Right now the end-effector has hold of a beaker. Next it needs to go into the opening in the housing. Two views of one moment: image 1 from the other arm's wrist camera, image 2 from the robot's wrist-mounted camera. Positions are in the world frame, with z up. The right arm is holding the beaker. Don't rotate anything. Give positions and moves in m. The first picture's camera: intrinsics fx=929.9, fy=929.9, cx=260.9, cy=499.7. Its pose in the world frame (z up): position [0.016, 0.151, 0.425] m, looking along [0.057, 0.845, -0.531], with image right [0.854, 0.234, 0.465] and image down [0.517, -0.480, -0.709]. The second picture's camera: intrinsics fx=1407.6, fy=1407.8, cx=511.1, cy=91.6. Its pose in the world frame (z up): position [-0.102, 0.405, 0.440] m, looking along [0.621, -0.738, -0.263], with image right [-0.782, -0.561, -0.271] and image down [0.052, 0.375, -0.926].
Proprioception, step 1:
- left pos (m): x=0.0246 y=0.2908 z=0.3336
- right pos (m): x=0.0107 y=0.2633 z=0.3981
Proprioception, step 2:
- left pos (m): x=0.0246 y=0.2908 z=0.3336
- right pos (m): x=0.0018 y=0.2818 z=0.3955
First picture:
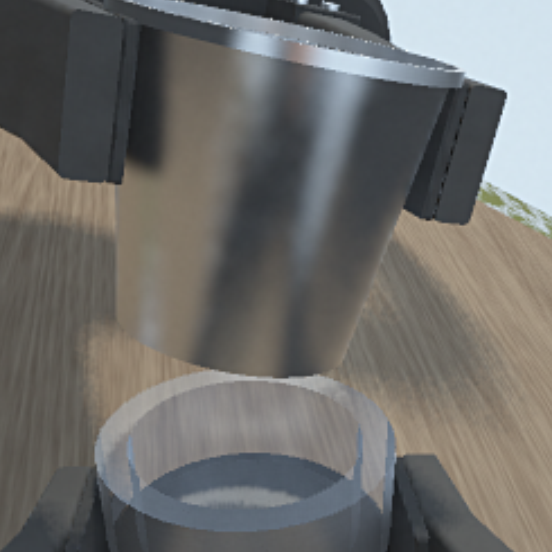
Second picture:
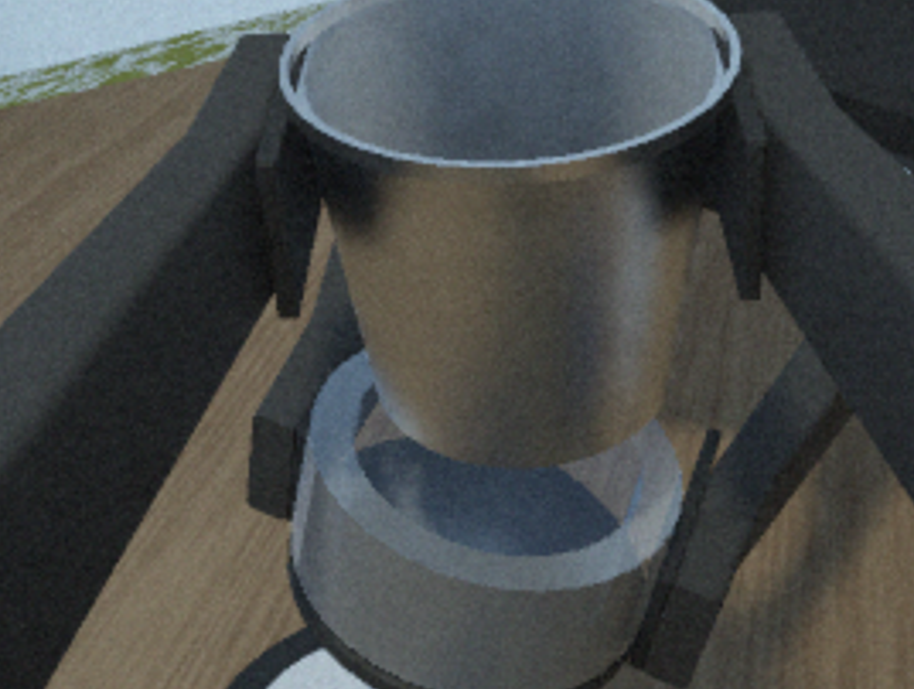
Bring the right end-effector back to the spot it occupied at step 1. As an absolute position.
x=0.0107 y=0.2633 z=0.3981
